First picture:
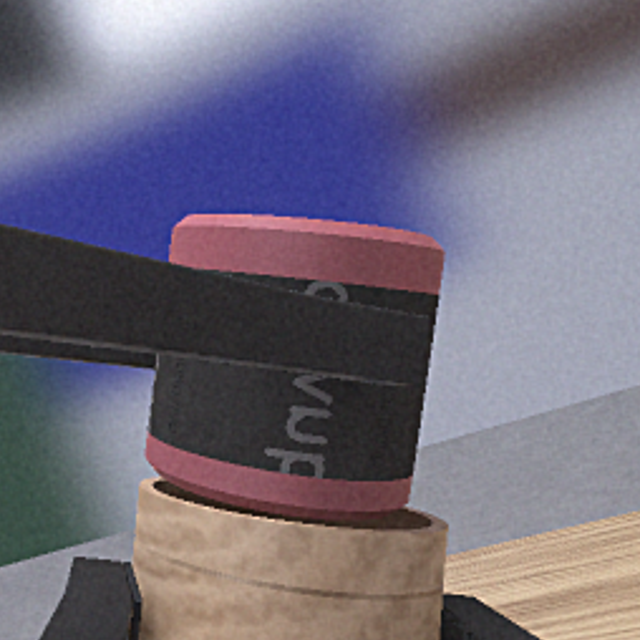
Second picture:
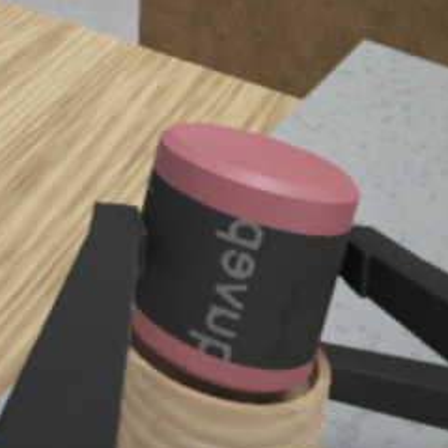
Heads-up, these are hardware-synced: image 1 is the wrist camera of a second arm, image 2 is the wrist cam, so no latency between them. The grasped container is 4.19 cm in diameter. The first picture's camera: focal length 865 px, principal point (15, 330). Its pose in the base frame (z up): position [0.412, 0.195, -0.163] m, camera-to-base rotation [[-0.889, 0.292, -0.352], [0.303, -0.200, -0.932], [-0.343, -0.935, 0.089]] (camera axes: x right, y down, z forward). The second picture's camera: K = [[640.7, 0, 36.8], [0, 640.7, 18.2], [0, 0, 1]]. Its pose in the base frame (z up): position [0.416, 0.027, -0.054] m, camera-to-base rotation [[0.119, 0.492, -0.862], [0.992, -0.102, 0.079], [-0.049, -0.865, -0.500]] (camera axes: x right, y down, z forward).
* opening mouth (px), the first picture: (286, 500)
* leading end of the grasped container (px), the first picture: (270, 484)
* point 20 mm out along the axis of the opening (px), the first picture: (296, 378)
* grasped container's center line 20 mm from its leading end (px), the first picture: (286, 365)
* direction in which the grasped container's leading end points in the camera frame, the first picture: [-0.11, 0.99, 0.07]
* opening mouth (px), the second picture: (216, 336)
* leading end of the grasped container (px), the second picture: (210, 332)
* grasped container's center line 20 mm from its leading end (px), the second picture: (232, 248)
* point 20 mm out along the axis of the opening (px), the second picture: (228, 253)
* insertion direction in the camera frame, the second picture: [-0.11, 0.99, 0.10]
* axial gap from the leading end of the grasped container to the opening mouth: 2 mm
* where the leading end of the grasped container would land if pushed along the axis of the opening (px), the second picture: (209, 341)
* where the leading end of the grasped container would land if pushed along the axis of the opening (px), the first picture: (269, 497)
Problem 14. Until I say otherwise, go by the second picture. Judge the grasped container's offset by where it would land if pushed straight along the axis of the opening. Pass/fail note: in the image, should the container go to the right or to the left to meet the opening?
To the right
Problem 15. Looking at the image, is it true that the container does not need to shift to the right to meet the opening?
No
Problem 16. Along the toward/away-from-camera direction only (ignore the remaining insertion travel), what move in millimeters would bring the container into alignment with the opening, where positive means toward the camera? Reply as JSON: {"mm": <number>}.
{"mm": -3}
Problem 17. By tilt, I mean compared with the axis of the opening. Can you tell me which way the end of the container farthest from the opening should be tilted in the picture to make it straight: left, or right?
Left
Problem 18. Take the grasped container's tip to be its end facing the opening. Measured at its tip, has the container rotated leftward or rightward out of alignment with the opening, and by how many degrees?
Leftward, 6°
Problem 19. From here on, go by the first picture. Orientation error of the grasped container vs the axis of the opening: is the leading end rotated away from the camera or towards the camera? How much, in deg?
5° away
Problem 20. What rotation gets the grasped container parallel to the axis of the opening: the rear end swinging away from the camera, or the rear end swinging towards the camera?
away
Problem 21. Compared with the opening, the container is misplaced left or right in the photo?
Left
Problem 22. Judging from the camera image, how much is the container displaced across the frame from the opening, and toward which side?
3 mm toward the left
